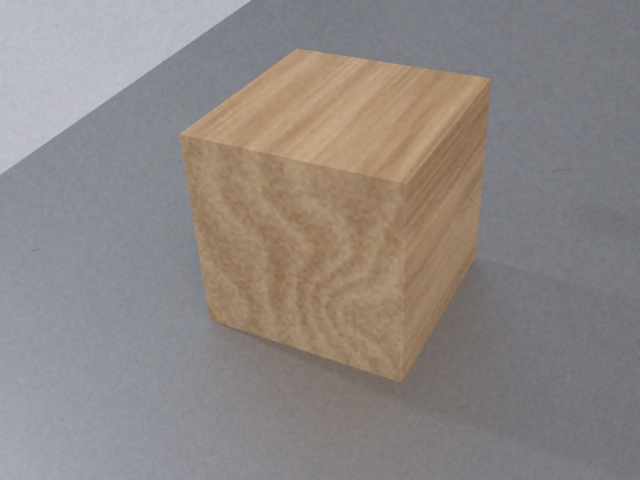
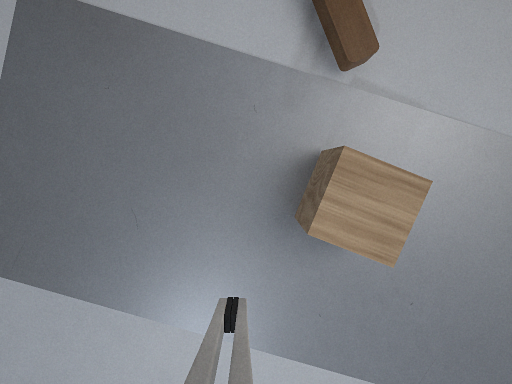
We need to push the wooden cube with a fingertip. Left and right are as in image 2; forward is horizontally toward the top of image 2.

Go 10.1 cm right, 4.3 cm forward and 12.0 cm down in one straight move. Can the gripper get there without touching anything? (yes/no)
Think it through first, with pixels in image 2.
Path of the gripper's tip: (233, 305) to (358, 190)
Height above the table: 12.1 cm to 0.0 cm
After 7.9 cm, a finger hits the wooden cube at (314, 225).
Answer: no
